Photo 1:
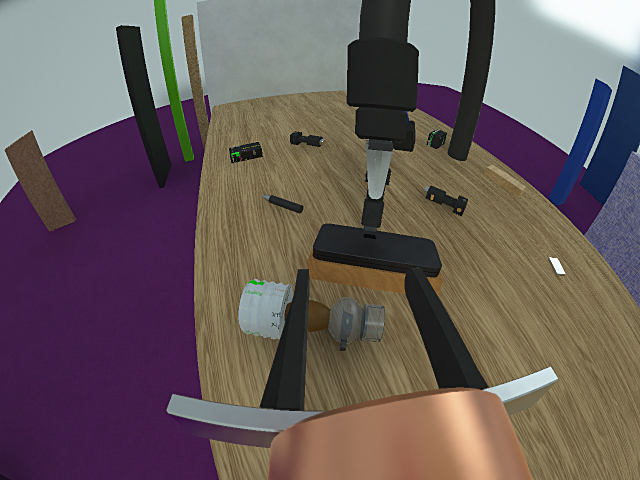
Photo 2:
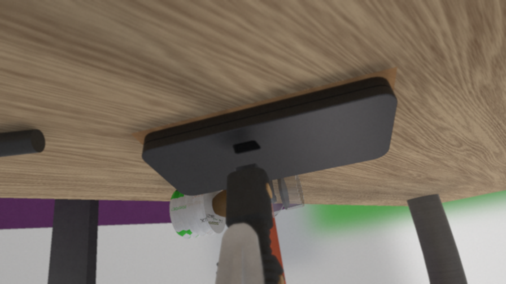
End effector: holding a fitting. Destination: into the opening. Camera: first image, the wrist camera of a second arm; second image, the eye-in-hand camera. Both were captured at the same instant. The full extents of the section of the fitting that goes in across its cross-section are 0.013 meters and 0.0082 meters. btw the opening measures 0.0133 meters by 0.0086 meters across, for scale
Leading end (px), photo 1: [369, 230]
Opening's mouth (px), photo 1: [369, 236]
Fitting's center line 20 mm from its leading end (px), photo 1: [373, 210]
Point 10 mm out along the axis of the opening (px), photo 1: [371, 227]
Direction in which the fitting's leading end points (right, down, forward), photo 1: [-0.09, 0.93, 0.37]
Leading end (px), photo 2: [248, 170]
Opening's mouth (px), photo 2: [246, 147]
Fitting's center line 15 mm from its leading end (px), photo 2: [248, 195]
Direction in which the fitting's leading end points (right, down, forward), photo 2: [-0.04, -0.71, 0.70]
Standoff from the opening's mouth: 9.8 mm
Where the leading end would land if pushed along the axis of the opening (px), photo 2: [246, 153]
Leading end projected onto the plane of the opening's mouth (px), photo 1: [368, 238]

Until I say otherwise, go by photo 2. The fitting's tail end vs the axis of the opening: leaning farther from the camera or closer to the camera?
Closer

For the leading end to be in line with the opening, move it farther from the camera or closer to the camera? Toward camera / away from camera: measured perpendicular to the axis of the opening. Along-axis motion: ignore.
Closer

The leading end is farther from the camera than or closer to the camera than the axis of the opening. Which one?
Farther

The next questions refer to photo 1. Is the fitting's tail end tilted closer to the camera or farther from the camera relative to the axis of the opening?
Farther

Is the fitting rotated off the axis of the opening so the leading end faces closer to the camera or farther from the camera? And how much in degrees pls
9 degrees closer

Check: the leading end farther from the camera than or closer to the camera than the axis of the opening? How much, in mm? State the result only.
5.5 mm closer

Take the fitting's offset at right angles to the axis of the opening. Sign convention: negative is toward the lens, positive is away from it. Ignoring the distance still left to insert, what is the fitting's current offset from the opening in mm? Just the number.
-5.5
